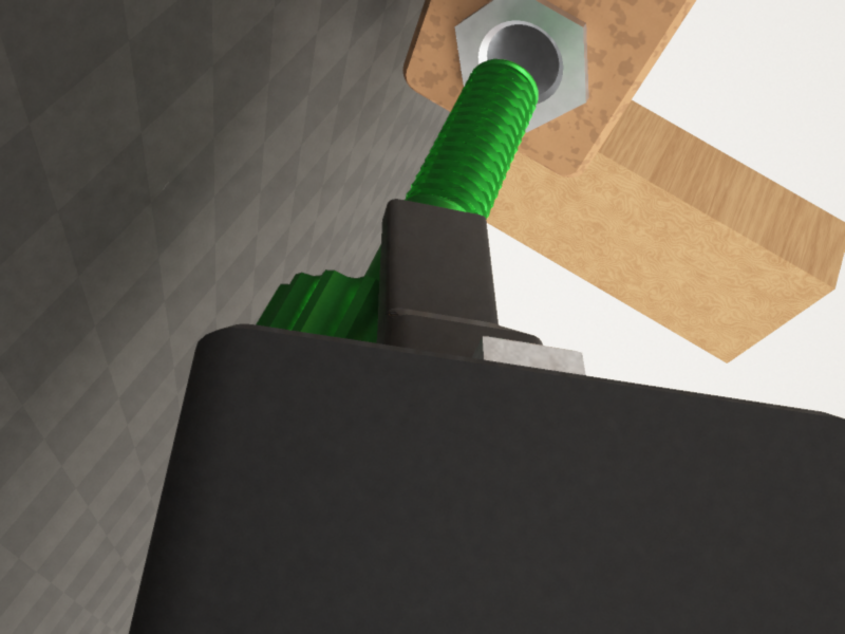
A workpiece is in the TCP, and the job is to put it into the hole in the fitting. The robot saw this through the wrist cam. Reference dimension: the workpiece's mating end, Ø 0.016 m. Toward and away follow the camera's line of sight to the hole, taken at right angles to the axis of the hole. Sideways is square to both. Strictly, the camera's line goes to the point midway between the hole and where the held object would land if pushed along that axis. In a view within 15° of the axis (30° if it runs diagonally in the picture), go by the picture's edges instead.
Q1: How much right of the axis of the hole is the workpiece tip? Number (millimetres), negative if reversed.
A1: +0.3
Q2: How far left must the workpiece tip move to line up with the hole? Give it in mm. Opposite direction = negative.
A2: +0.3
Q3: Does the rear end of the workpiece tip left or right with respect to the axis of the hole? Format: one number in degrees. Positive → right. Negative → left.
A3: +8
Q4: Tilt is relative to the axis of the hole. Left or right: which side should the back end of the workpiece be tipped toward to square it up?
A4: Left
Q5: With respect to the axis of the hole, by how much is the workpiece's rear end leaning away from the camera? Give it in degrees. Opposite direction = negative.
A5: +6
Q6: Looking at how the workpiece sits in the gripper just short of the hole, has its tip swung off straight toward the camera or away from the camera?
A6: Its tip has swung 6° toward the camera.
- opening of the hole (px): (520, 64)
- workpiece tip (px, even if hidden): (503, 89)
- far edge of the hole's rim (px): (500, 91)
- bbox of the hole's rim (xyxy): [484, 27, 557, 99]
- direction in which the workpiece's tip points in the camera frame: [0.35, -0.78, 0.52]
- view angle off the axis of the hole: 32°
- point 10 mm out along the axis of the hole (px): (504, 85)
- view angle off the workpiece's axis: 41°
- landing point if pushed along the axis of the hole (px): (521, 65)
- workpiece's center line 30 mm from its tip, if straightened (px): (447, 164)
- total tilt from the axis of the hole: 10°
